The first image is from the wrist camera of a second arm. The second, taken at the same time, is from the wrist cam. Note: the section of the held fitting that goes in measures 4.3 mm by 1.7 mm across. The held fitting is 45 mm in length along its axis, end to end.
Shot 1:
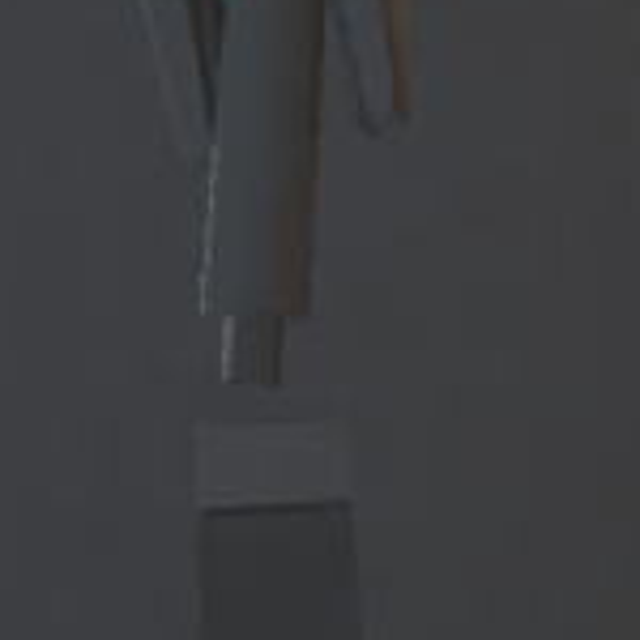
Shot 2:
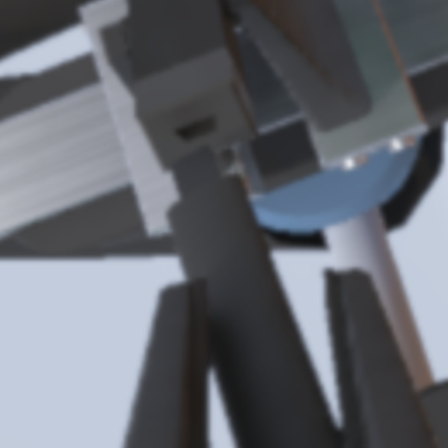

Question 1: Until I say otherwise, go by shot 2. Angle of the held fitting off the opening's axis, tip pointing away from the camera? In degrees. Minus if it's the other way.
-3.6
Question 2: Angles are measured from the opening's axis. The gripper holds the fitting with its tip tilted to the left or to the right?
The tip is tilted to the left.
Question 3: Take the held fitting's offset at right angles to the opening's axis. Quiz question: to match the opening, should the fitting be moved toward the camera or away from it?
Toward it
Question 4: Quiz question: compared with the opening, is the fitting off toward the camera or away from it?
Away from it
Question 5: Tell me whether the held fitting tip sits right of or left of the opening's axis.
left
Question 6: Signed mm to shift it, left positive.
-1.1 mm
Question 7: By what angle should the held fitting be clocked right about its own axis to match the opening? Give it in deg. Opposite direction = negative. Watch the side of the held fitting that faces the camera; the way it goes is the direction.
3.7
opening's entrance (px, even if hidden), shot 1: [270, 431]
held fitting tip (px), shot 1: [250, 383]
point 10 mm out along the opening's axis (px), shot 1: [262, 296]
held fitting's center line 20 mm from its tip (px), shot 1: [268, 123]
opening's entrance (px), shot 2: [198, 129]
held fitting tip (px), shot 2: [191, 159]
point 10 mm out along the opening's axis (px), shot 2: [208, 199]
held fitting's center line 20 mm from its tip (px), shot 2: [247, 325]
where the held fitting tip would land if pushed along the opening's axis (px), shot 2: [188, 137]
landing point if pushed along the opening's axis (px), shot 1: [252, 430]
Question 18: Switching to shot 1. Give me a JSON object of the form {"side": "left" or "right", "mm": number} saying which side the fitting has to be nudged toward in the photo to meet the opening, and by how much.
{"side": "right", "mm": 1.2}
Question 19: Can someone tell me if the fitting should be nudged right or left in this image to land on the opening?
It should be nudged right.
